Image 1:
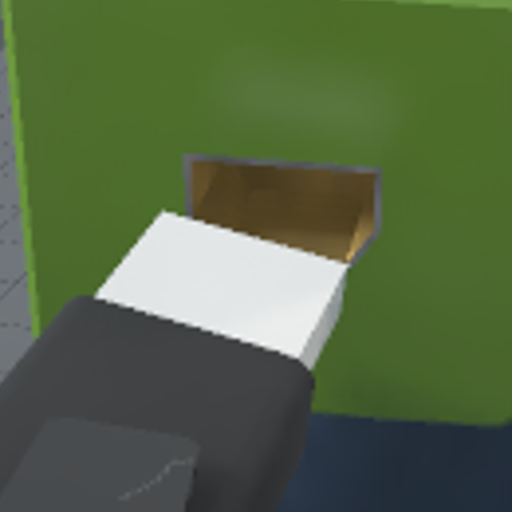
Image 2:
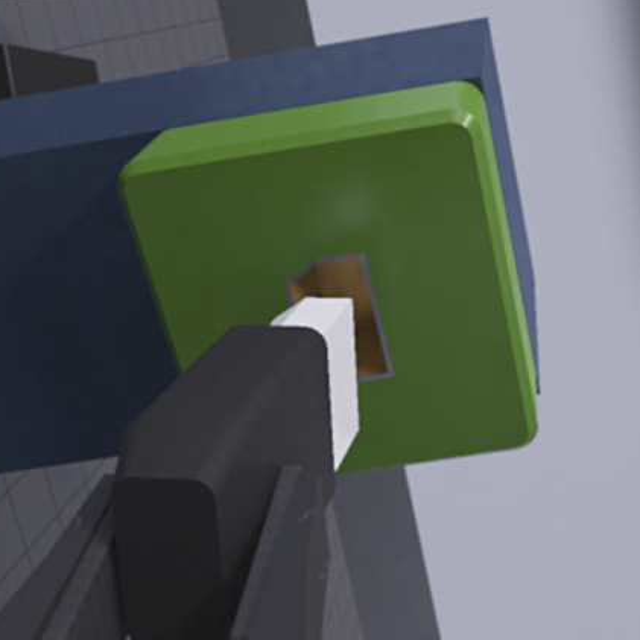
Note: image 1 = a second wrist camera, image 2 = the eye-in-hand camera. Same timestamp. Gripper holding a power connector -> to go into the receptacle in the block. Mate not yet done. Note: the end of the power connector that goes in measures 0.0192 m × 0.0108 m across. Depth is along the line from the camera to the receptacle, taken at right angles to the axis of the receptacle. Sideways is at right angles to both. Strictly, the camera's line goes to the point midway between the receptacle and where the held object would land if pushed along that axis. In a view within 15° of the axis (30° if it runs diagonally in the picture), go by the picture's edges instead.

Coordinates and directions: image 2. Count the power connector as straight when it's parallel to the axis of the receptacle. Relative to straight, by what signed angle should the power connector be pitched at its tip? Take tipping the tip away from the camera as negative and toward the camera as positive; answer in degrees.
+5°

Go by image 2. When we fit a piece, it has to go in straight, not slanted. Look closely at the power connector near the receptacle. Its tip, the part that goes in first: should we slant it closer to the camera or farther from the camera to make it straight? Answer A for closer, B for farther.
A

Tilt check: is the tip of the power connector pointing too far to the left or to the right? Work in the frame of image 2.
right

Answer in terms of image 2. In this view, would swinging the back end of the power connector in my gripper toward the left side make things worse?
Yes

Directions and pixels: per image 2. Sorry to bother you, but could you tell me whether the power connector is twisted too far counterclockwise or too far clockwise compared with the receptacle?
Clockwise

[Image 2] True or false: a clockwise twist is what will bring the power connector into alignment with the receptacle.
False

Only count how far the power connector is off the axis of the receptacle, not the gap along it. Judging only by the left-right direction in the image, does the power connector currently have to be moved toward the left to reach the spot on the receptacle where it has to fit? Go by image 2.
No

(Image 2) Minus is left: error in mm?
-0.8 mm

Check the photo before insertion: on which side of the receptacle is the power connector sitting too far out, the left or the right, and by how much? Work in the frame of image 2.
The left, 0.8 mm
